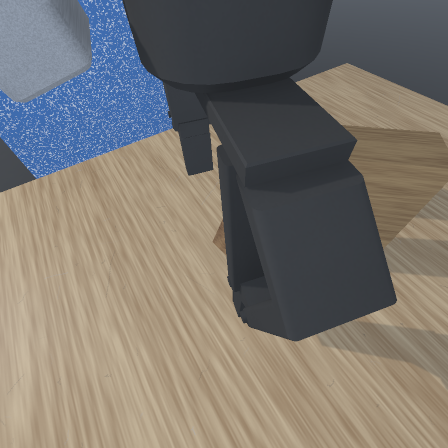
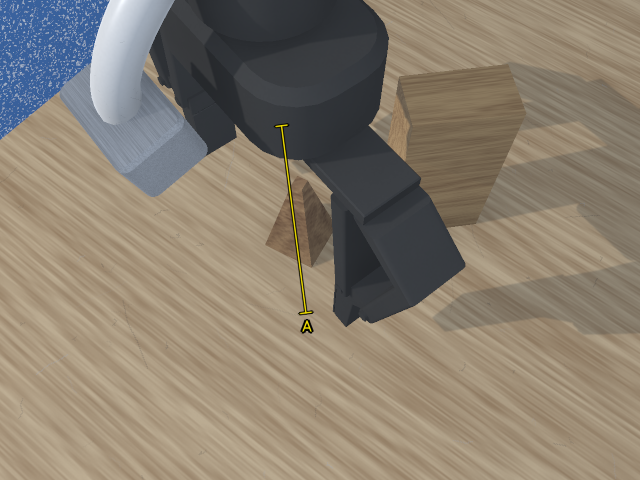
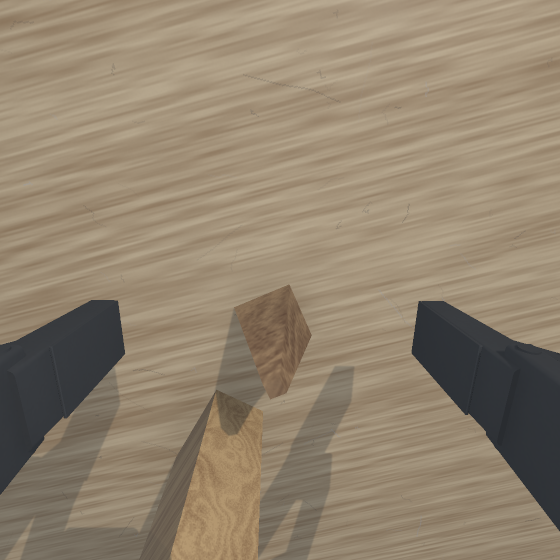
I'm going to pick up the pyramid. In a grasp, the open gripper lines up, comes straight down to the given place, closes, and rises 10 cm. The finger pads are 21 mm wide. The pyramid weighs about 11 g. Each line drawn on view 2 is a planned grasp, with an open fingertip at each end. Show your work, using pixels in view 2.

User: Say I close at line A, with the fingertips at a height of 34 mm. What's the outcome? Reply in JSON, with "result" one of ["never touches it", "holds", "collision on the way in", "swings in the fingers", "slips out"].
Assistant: Open fingertips: [281, 125] and [305, 312]
Way in: clear.
The fingers overlap it by 19 mm from their tips.
Width at the pads: 19 mm
Once gripped, the pads press on it about 15° from head-on.
Weight: about 11 g
Center of mass: [300, 220], 1 mm horizontally from the middle of where it's gripped
The pads can hold that.
Answer: {"result": "holds"}
